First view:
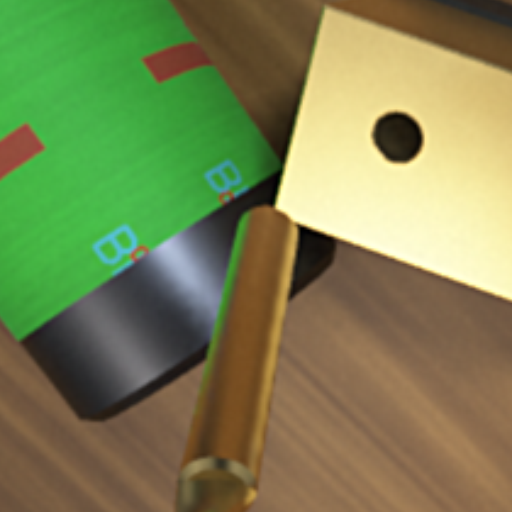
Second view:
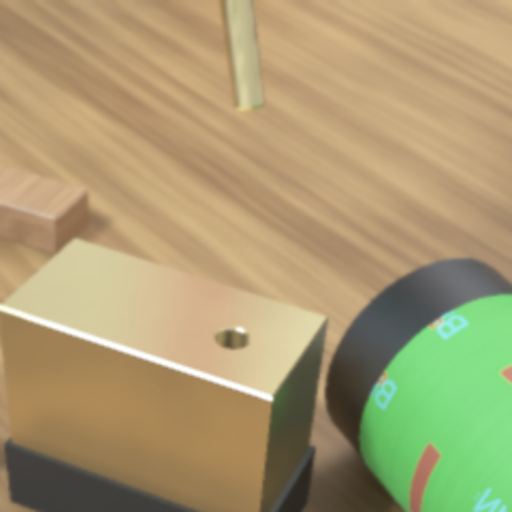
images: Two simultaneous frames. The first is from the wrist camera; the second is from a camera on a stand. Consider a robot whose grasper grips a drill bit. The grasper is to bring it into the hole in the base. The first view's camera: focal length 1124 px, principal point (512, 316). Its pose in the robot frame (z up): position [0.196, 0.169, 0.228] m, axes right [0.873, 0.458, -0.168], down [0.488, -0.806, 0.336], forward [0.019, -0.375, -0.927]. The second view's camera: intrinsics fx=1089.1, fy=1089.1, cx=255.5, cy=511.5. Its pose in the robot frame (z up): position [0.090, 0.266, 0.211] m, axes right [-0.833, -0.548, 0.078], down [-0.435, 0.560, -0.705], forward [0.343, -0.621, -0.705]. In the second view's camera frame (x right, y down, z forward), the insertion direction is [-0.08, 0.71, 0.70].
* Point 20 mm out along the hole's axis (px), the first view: (348, 172)
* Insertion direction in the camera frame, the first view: [0.17, -0.34, 0.93]
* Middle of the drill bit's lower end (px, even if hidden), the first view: (268, 228)
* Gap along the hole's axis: 43.3 mm
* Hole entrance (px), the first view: (397, 137)
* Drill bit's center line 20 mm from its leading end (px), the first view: (240, 370)
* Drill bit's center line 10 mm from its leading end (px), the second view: (241, 37)
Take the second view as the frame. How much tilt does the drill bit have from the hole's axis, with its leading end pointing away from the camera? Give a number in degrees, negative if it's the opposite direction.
-17
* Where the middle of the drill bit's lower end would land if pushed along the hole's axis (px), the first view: (397, 136)
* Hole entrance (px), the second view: (232, 338)
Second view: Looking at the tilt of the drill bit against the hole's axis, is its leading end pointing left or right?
Right
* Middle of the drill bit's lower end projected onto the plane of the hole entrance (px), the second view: (232, 338)
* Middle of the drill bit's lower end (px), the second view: (249, 108)
